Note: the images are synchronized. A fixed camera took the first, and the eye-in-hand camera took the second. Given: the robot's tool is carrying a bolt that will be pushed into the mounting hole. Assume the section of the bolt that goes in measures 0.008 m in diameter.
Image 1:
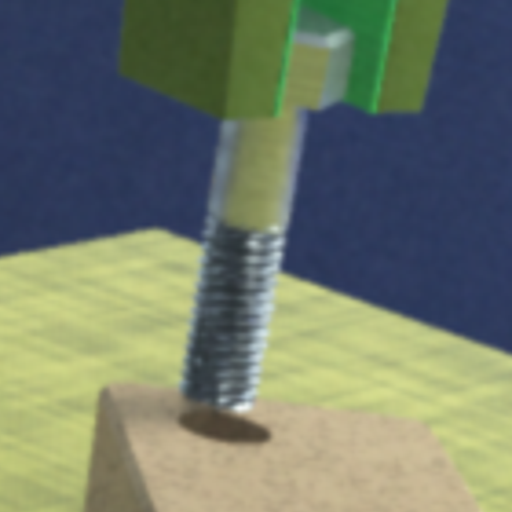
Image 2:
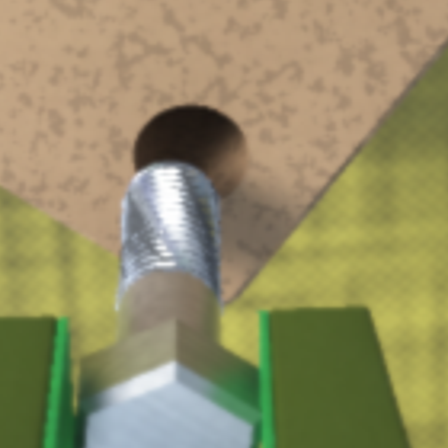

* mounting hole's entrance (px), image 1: [225, 427]
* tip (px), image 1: [216, 398]
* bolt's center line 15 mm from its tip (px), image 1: [241, 252]
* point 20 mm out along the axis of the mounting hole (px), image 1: [255, 228]
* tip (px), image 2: [171, 202]
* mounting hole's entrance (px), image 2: [191, 156]
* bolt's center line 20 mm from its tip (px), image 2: [169, 325]
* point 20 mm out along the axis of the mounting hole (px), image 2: [190, 282]
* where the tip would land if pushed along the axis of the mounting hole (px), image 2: [171, 192]
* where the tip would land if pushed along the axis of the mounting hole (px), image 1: [213, 415]

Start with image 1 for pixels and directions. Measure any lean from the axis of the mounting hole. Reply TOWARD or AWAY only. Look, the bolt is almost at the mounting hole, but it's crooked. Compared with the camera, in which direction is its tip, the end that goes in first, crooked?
AWAY

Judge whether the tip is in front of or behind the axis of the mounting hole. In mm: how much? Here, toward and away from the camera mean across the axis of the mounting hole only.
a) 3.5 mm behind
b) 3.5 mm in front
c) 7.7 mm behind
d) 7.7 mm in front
a

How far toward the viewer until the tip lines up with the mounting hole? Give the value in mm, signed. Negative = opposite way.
3.5

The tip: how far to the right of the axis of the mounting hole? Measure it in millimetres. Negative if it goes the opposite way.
-1.3

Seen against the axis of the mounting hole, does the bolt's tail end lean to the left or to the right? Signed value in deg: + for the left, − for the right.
-1
